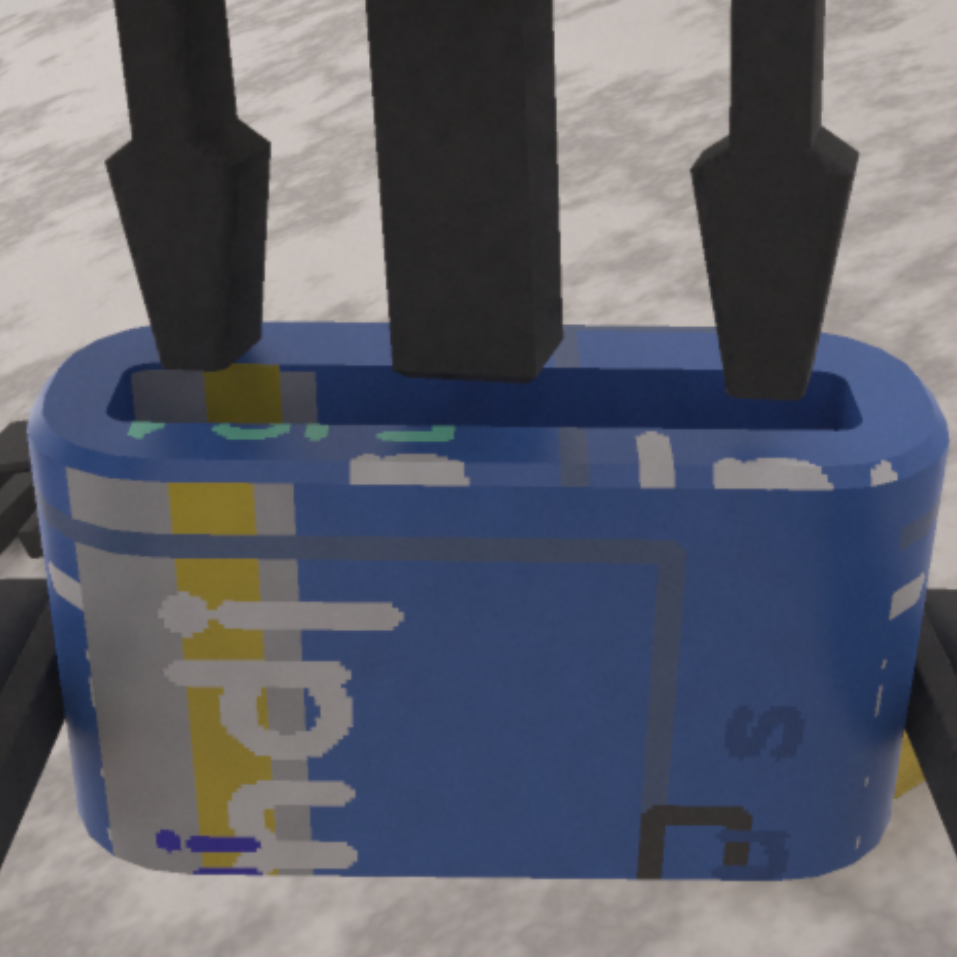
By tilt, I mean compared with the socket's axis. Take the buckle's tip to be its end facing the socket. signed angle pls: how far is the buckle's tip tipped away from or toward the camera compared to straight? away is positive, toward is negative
-5°
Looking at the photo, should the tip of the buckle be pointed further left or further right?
It should be pointed further left.
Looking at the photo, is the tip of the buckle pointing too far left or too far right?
It's pointing too far right.
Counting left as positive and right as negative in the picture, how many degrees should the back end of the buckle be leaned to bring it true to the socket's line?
-3°
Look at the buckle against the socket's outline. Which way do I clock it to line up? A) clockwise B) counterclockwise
B
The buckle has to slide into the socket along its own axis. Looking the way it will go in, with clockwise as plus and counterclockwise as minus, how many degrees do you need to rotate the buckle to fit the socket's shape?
-15°
